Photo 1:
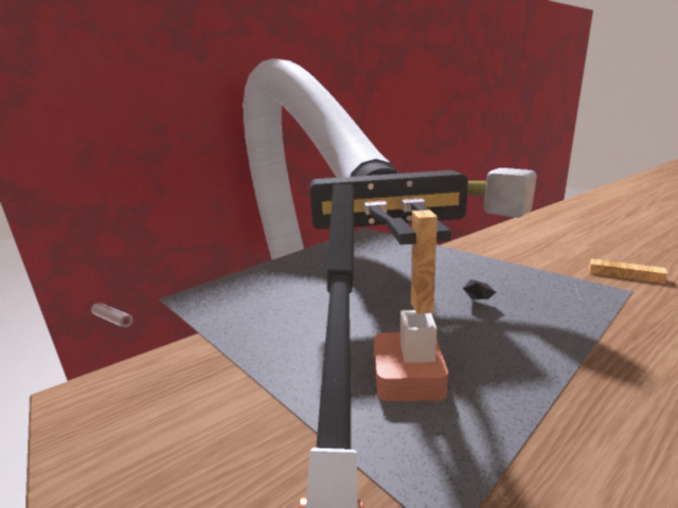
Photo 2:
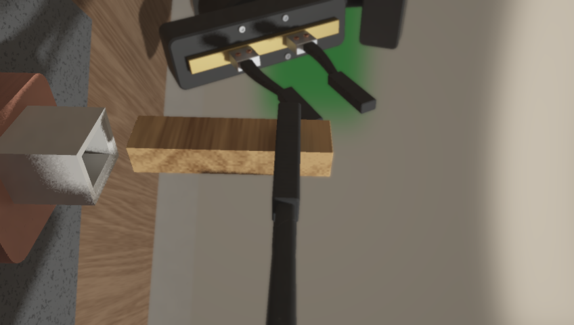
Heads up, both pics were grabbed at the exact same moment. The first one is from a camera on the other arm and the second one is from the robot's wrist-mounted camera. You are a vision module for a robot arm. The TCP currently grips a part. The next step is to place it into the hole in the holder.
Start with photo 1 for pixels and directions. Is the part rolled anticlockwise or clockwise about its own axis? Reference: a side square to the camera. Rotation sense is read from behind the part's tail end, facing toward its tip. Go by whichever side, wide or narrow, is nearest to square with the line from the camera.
anticlockwise

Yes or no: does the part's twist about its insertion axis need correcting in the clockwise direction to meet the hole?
Yes

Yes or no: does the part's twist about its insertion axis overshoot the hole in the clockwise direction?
No

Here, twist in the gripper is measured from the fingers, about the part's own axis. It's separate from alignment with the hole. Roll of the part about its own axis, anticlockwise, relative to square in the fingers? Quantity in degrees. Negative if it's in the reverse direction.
-1
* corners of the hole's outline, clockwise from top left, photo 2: [104, 122], [113, 154], [96, 189], [84, 157]
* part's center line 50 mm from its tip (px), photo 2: [285, 147]
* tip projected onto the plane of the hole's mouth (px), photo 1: [421, 322]
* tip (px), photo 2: [135, 143]
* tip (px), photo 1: [422, 308]
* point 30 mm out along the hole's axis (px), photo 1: [418, 279]
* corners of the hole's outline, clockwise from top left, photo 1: [406, 313], [425, 312], [430, 326], [409, 326]
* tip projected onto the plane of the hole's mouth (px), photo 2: [102, 142]

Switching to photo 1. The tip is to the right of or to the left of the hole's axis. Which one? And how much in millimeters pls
right, 2.8 mm

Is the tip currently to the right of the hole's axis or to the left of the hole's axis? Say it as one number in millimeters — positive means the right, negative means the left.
2.8
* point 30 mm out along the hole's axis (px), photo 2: [191, 157]
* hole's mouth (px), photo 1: [417, 319]
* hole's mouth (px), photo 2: [100, 155]
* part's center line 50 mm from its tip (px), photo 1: [423, 237]

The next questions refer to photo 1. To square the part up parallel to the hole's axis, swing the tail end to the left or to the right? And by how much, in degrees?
0 degrees

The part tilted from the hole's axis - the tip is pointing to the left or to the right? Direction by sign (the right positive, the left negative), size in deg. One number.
0

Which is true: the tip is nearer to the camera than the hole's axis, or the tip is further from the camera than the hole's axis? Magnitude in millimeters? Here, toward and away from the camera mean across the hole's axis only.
nearer, 3.7 mm

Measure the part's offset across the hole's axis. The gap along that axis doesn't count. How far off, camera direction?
3.7 mm too close to the camera.
